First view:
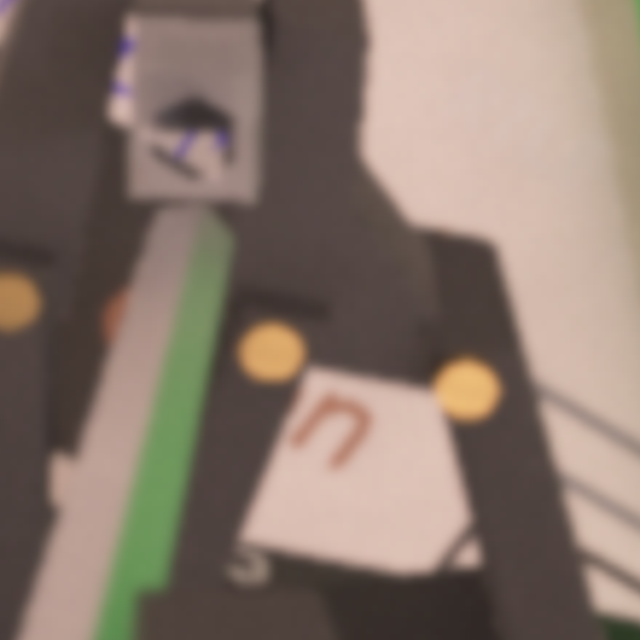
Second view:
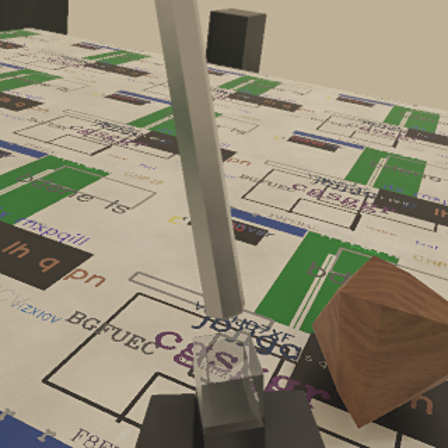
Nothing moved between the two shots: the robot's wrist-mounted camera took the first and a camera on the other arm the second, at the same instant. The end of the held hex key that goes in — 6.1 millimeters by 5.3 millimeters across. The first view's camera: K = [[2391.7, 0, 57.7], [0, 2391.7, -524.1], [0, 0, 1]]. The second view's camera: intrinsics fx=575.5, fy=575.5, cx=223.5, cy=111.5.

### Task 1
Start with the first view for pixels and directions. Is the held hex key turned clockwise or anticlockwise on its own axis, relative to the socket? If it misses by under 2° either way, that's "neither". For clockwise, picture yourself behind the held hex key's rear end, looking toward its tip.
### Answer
Clockwise
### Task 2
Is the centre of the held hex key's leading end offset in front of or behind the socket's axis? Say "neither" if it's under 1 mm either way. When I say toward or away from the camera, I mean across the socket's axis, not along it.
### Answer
Behind
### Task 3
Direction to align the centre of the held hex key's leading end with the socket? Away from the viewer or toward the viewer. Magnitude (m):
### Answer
0.0027 m toward
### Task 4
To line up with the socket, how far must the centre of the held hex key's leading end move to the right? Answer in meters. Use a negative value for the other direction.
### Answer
0.0004
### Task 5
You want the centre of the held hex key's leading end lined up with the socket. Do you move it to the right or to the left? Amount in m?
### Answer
0.0004 m right
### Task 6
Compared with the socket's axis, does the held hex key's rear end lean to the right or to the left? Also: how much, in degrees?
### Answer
4.5° left
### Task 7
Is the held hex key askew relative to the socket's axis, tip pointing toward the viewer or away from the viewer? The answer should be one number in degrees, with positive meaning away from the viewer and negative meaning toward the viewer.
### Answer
14.5
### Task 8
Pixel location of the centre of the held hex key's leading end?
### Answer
[189, 243]
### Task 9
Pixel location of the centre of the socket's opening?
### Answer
[194, 137]
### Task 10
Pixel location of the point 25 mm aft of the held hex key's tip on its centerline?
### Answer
[155, 371]
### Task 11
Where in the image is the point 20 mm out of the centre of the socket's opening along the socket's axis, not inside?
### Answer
[196, 295]
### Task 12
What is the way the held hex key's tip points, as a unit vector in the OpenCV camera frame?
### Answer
[0.13, 0.03, 0.99]
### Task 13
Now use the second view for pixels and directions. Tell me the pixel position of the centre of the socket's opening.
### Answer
[226, 353]
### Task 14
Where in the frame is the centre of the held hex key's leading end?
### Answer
[226, 311]
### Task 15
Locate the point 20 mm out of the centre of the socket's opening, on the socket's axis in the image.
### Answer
[223, 235]
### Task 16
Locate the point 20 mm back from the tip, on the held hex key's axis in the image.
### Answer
[204, 174]
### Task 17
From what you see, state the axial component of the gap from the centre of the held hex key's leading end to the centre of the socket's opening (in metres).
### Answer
0.0094
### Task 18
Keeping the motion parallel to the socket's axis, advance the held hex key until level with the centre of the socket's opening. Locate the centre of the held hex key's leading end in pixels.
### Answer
[227, 365]
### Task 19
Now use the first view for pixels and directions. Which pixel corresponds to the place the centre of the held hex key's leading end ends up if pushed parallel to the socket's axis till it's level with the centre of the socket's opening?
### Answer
[188, 172]
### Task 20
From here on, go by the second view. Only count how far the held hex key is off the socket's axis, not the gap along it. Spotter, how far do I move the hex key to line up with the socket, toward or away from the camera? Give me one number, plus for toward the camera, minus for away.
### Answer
-2.7 mm
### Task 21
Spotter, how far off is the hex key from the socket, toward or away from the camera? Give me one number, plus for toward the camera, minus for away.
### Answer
+2.7 mm
